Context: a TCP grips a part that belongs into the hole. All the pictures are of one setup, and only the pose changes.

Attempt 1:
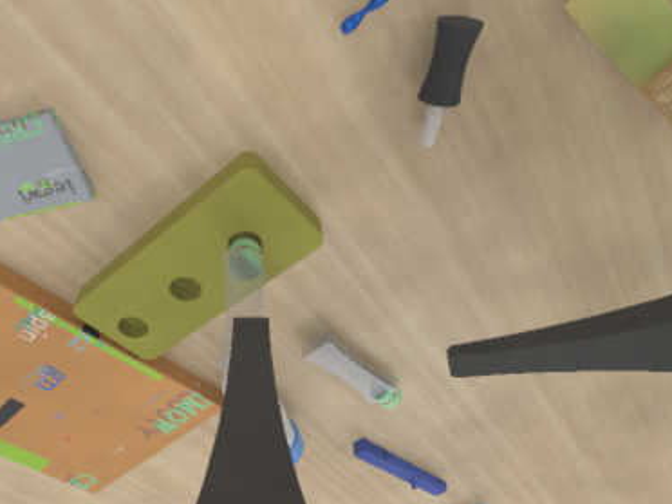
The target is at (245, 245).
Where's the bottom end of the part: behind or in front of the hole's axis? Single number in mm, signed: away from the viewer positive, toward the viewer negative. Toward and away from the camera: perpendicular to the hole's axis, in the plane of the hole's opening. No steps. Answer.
0.0

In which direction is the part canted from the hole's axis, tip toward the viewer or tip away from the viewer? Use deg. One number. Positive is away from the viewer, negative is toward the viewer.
0

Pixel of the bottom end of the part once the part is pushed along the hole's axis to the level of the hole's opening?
(245, 245)

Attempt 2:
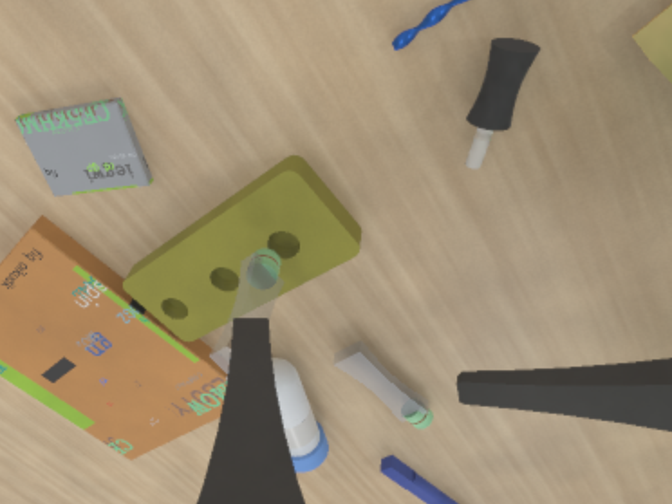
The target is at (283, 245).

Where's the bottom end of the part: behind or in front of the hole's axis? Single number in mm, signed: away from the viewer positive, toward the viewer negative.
1.2

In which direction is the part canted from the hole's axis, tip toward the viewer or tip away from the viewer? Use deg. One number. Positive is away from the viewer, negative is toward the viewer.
6

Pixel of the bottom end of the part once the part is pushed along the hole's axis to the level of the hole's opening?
(271, 244)

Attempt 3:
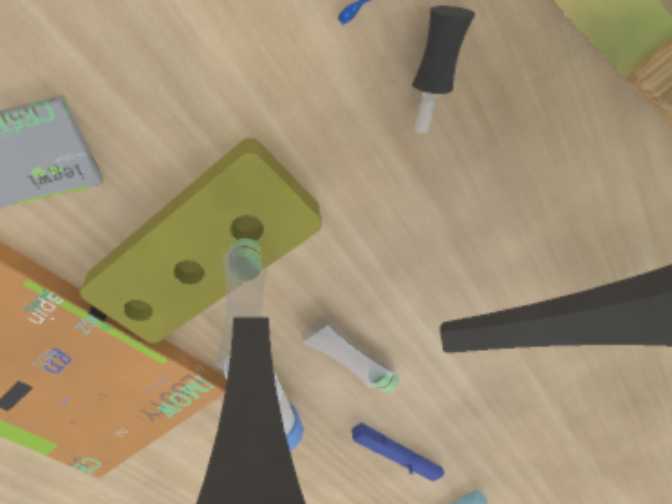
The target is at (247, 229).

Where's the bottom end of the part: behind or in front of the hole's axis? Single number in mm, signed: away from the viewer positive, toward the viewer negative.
0.0

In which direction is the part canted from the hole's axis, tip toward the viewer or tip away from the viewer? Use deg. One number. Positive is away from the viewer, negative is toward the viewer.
0

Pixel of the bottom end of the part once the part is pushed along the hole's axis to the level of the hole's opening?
(245, 229)

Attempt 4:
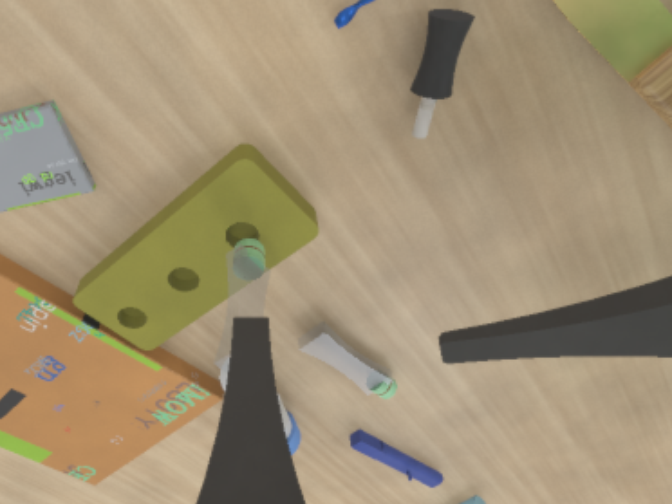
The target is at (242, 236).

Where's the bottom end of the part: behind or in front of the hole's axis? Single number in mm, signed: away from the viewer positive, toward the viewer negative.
0.2

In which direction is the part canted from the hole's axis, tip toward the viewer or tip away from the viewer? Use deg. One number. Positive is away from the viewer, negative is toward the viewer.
0

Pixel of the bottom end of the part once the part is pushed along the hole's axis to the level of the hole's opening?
(249, 236)

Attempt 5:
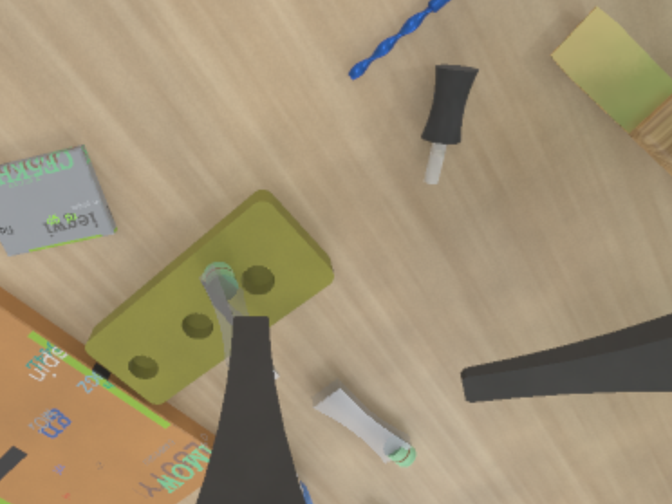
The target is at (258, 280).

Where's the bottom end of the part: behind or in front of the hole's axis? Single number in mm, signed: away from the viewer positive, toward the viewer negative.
-2.1

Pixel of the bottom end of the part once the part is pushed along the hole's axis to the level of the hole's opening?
(218, 271)

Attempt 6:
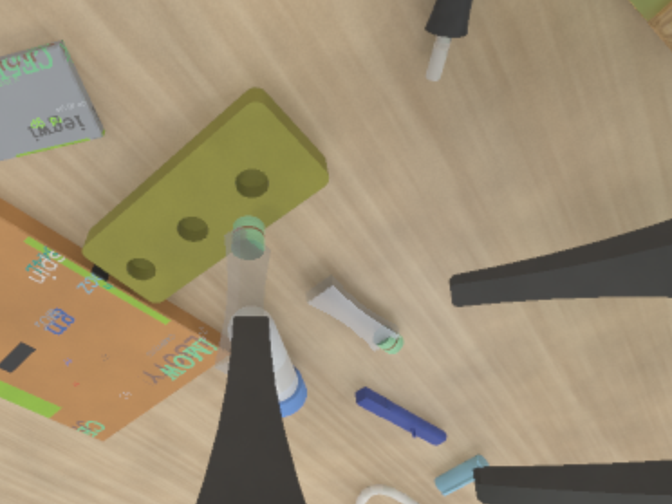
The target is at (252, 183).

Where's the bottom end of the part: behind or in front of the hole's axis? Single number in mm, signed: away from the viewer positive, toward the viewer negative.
3.2

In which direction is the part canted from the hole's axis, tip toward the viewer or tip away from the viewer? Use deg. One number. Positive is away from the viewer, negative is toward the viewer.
-10

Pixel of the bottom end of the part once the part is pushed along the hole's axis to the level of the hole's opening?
(249, 191)
